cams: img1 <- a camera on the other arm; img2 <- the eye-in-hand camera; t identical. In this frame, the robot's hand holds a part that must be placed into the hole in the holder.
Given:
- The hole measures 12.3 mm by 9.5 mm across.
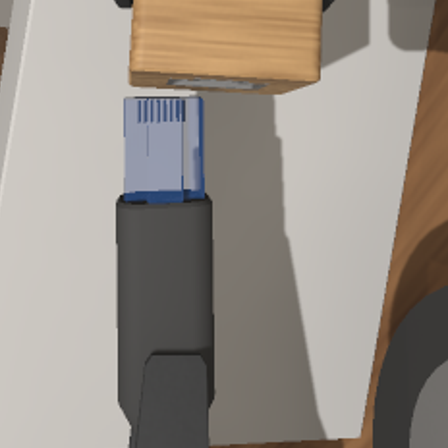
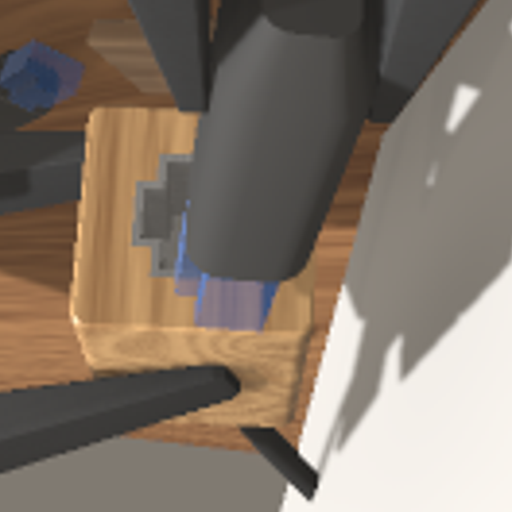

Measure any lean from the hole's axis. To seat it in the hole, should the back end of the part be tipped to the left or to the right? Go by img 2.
left
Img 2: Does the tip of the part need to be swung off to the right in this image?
Yes.
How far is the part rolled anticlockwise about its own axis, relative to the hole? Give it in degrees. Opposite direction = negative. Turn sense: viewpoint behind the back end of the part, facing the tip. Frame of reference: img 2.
0.0
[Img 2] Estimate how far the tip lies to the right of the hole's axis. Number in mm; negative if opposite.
+3.1
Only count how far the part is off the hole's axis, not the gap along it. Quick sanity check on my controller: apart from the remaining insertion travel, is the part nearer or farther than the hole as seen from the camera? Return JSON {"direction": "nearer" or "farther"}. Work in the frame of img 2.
{"direction": "nearer"}
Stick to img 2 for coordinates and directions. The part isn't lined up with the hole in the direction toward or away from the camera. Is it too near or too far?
Too near
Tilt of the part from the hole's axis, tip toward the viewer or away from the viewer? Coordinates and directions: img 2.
toward
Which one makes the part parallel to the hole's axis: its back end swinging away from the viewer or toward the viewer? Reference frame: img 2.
toward
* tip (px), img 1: (162,97)
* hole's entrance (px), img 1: (215,84)
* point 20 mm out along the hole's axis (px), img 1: (209,222)
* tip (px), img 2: (230,277)
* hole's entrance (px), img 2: (198,215)
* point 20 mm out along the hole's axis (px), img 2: (193,132)
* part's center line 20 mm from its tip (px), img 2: (255,187)
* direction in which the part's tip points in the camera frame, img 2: [-0.16, 0.43, 0.89]
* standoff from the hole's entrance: 2.0 mm
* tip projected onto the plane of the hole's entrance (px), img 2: (230,284)
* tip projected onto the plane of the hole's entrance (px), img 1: (163,83)
